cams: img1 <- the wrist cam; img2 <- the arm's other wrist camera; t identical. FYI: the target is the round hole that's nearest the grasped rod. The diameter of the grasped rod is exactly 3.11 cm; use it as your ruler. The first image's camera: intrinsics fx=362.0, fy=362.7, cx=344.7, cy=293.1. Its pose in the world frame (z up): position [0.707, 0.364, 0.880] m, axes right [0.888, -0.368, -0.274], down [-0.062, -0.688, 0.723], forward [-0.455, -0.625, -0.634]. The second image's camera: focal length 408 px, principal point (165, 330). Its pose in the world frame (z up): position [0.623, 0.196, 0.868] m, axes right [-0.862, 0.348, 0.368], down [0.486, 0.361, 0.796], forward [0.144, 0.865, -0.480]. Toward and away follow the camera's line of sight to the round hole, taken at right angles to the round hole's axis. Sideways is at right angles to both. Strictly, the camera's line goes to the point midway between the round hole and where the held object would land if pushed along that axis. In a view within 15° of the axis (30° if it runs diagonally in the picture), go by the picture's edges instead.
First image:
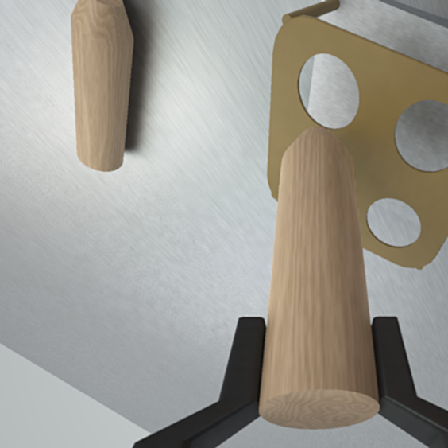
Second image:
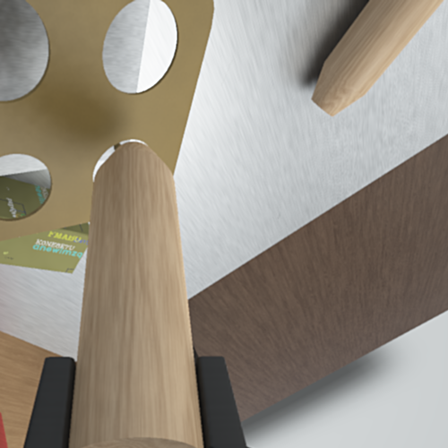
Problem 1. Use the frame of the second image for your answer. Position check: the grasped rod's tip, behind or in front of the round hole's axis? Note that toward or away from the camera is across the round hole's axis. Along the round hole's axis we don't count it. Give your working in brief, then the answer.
The second image: leading end at (134, 161), round hole at (124, 172)
The first image: leading end at (317, 144), round hole at (327, 94)
Let g be the gap along the axis, d the offset away from the second image's camera, and s the offset to the right in the second image
s ≈ 6.1 mm
In the second image it looks -0.4 mm out along the axis: 0.71 g + 0.7 d - 0.01 s = -0.4
In the first image it looks 14.8 mm across the axis (down is positive): -0.99 d - 0.13 s = 14.8
Solving: g = 15.1 mm, d = -15.8 mm
Answer: in front

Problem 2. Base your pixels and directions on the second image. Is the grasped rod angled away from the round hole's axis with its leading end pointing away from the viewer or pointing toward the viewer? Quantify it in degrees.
away, 20°
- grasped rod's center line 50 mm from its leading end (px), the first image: (318, 219)
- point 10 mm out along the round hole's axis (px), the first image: (317, 101)
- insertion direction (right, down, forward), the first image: [0.42, -0.66, 0.62]
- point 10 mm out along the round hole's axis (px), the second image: (134, 185)
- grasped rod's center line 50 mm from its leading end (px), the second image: (135, 245)
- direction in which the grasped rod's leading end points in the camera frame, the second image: [-0.05, -0.81, 0.59]
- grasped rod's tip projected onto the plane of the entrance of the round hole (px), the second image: (117, 141)
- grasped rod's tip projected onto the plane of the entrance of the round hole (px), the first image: (332, 132)
